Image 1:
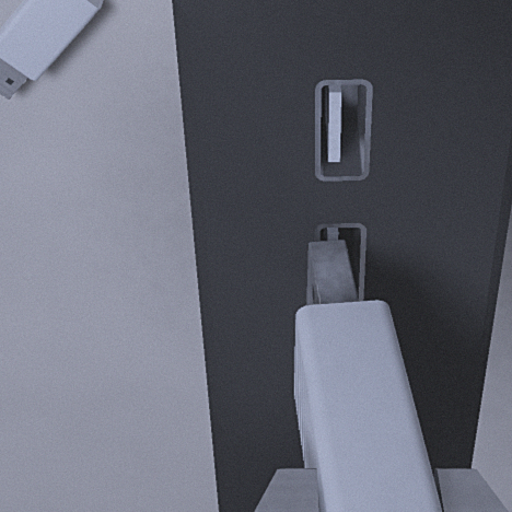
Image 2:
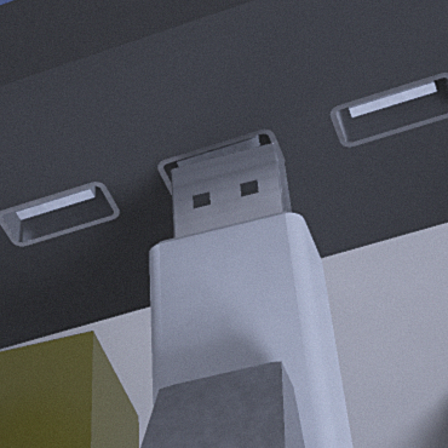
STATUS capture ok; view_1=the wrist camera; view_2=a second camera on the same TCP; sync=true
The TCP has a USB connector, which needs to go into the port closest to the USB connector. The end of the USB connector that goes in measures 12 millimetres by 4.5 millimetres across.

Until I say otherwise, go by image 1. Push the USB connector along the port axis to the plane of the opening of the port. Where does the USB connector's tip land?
x=324, y=258
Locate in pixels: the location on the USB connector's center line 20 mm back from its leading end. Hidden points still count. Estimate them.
x=350, y=403
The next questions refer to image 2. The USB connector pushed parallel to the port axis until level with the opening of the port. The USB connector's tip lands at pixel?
x=225, y=148
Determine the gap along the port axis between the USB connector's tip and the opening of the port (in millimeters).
3.2
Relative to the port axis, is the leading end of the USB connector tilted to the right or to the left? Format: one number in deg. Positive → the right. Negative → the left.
1.2
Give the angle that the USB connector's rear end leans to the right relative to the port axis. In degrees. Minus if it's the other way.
-1.2
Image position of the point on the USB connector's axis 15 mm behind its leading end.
x=238, y=278
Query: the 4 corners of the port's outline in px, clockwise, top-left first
x=161, y=164, x=267, y=132, x=280, y=163, x=177, y=195
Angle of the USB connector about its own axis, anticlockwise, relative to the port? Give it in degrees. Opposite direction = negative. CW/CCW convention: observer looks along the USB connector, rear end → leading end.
-1.2
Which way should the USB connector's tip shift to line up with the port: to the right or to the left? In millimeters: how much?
0.7 mm left
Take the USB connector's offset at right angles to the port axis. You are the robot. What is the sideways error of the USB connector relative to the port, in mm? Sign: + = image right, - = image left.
+0.7 mm
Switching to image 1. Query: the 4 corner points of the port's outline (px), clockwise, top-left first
x=320, y=227, x=361, y=226, x=358, y=301, x=319, y=302
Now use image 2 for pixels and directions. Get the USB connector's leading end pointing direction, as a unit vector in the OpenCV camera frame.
[-0.02, -0.69, 0.72]
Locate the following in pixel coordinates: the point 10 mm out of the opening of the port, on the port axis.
x=228, y=226
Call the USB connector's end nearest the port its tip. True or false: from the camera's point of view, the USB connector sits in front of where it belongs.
True
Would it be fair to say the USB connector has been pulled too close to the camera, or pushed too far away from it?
pulled
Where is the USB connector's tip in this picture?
x=227, y=167
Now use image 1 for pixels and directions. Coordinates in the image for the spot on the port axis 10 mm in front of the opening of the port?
x=344, y=321
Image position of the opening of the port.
x=339, y=265
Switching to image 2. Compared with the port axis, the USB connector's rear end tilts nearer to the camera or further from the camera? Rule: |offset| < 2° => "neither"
Further
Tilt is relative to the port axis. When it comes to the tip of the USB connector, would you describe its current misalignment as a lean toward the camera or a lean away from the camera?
Toward
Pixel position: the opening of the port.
x=221, y=164
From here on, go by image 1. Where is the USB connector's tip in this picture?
x=325, y=275
